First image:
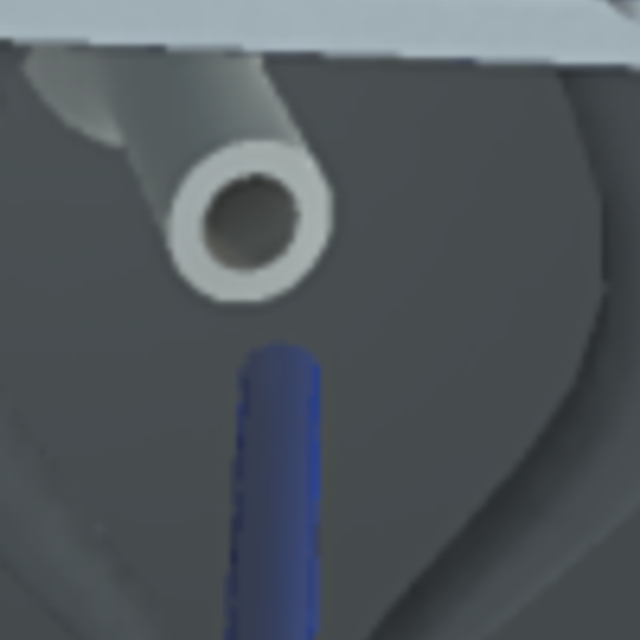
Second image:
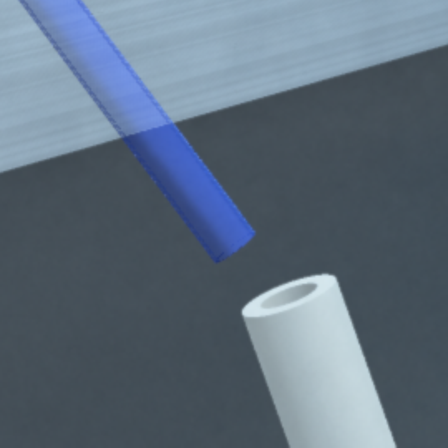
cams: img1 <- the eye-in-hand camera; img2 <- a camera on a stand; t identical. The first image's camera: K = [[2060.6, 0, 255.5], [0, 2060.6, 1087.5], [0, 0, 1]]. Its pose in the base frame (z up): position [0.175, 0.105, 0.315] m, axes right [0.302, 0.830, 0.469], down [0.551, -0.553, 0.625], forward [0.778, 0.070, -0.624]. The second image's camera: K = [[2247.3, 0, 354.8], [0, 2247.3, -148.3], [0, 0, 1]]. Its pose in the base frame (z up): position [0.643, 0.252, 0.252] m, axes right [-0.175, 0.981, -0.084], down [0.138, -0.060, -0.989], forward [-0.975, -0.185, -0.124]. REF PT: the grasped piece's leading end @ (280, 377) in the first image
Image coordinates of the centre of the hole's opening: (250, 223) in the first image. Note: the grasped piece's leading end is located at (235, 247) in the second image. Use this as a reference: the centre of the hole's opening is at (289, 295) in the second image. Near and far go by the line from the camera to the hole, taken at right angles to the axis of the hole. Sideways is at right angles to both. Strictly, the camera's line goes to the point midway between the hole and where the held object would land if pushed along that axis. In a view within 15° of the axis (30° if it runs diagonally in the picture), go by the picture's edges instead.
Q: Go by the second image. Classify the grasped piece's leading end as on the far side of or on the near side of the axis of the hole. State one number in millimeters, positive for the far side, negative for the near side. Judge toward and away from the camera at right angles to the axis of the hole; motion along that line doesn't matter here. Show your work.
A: The second image: tip at (235, 247), hole at (289, 295)
The first image: tip at (280, 377), hole at (250, 223)
Let g be the gap along the axis, d the offset away from the second image's camera, and s the offset to the right in the second image
s ≈ -5.7 mm
In the second image it looks 10.3 mm out along the axis: 0.97 g + 0.24 d = 10.3
In the first image it looks 13.9 mm out along the axis: 0.51 g - 0.85 d - 0.17 s = 13.9
Solving: g = 12.5 mm, d = -7.7 mm
So: -7.7

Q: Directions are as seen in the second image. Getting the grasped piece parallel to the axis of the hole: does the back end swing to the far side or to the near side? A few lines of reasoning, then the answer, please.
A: If it were straight, the grasped piece would be seen about 77° from end-on
It's seen about 82° from end-on
Its back end leans 82 - 77 = 5° to the far side, so its tip points to the near side
So: Near side

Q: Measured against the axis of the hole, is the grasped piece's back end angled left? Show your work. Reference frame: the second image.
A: Tip at (235, 247)
30 mm back along its center line: (125, 101)
If it were straight, that would be at (173, 76)
The difference has a component of 53.9 px left
At about 6.18 px/mm, that's 53.9 / 6.18 = 8.7 mm
Its back end leans asin(8.7 / 30) = 17° that way, so its tip points right
So: Yes
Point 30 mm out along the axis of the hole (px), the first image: (330, 382)
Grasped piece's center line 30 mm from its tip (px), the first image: (272, 588)
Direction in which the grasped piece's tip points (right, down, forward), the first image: [0.03, -0.84, 0.55]
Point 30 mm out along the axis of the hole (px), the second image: (229, 129)
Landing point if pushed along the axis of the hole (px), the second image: (260, 318)
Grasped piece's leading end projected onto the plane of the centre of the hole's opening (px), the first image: (250, 312)
